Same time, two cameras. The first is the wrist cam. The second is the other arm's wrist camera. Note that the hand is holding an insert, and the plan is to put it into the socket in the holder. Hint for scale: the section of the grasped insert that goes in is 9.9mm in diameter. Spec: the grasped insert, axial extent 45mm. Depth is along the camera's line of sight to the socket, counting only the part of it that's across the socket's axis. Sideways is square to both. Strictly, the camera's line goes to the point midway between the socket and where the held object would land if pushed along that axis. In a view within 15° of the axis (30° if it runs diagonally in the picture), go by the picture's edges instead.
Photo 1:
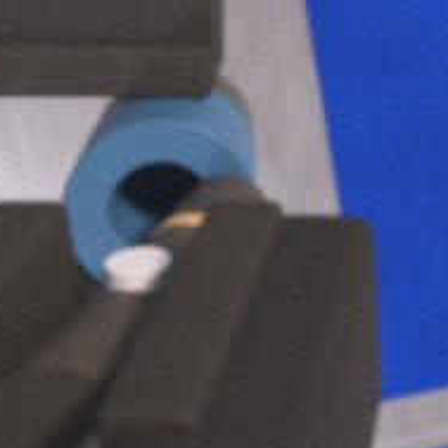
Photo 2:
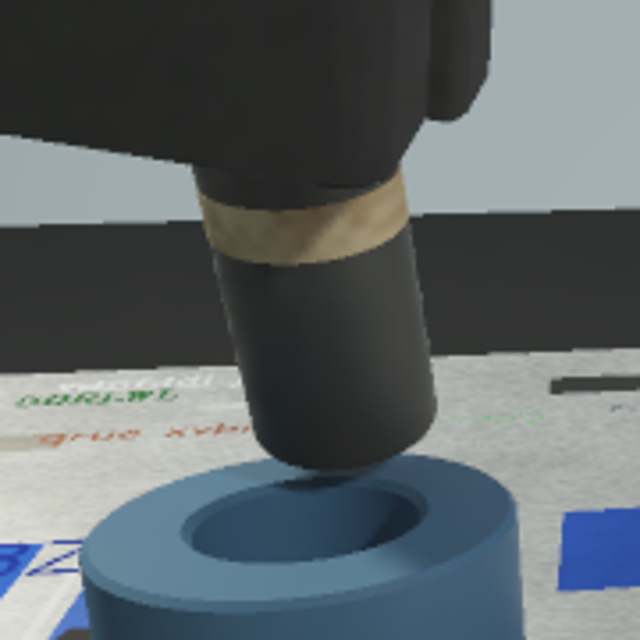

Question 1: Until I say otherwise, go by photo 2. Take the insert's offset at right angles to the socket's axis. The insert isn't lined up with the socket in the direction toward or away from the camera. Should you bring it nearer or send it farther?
Nearer
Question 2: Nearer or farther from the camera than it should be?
farther
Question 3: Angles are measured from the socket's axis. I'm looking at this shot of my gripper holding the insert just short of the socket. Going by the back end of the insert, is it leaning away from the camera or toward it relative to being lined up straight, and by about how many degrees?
Toward the camera, 13°
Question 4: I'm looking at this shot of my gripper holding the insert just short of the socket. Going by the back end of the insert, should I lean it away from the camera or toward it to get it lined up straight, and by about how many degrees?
Away from the camera, 13°
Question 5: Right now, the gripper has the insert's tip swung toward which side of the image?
Right
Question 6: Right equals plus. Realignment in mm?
-2.6 mm
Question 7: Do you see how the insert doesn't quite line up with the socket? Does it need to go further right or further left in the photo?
It needs to go further left.
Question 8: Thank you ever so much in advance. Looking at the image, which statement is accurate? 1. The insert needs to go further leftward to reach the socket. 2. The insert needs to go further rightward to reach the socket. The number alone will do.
1
